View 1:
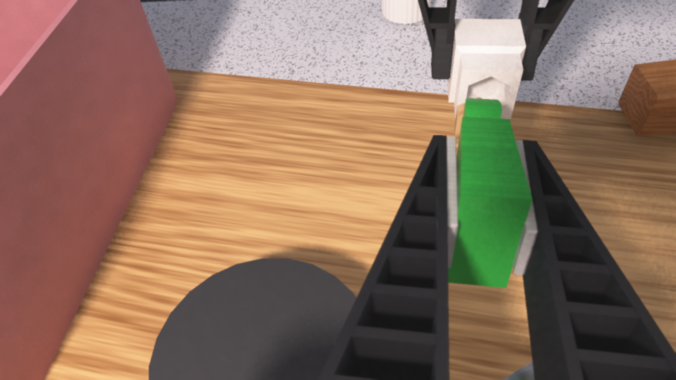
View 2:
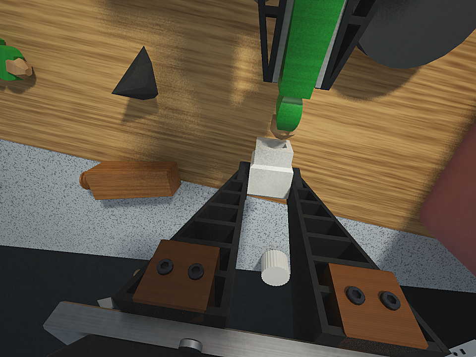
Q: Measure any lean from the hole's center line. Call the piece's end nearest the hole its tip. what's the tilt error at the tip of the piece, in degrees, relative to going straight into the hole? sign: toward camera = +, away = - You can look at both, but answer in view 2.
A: -7°
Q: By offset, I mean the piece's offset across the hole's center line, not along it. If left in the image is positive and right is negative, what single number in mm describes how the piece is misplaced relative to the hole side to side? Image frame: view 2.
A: -3 mm
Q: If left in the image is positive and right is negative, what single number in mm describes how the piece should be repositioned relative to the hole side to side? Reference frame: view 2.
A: +3 mm
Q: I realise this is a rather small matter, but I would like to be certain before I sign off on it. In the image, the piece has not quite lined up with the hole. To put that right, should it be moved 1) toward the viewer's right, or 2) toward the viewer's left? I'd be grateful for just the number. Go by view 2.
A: 2
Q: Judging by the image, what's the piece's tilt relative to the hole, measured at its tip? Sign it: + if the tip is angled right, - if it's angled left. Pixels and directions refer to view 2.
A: -3°
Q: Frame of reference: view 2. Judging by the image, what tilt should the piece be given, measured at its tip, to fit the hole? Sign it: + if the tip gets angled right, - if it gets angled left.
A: 3°
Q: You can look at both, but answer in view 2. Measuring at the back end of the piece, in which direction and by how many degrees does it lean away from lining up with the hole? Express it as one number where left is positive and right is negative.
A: -3°
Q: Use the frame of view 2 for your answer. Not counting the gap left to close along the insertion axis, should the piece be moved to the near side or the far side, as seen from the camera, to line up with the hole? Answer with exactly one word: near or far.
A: near
